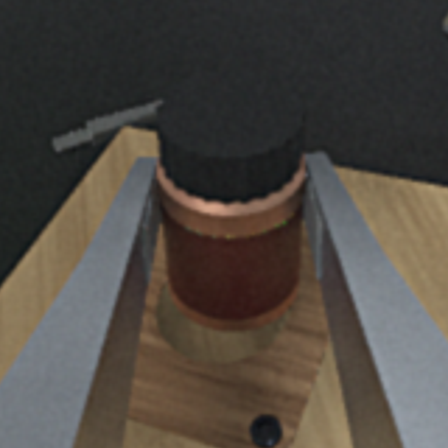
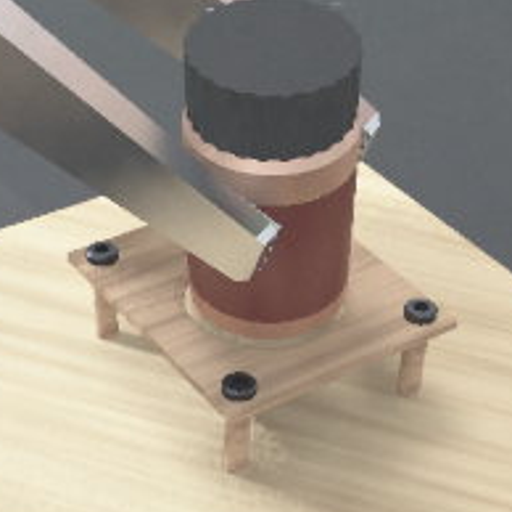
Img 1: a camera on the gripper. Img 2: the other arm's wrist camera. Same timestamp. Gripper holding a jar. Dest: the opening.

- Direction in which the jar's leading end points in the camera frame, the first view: [0.00, 0.80, 0.60]
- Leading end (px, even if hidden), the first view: (233, 283)
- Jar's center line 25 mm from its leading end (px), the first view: (232, 208)
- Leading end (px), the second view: (268, 292)
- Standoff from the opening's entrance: 3.0 mm
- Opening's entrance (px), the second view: (264, 292)

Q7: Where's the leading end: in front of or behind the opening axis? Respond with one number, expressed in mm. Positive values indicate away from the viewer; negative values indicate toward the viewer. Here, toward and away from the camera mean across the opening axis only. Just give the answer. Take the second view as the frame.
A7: -4.0

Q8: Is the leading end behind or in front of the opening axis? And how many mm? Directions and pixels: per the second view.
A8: 4.0 mm in front
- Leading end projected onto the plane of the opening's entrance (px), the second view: (267, 304)
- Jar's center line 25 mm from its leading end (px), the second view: (270, 186)

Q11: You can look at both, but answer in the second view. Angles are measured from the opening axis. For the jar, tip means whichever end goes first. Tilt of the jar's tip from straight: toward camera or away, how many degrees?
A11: Away, 6°

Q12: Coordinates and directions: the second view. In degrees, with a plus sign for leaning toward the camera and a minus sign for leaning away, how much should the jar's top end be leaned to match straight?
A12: -6°

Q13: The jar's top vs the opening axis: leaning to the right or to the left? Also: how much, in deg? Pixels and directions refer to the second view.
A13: 1° left
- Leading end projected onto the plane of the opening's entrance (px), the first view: (235, 290)
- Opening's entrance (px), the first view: (222, 300)
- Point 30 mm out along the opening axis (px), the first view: (206, 215)
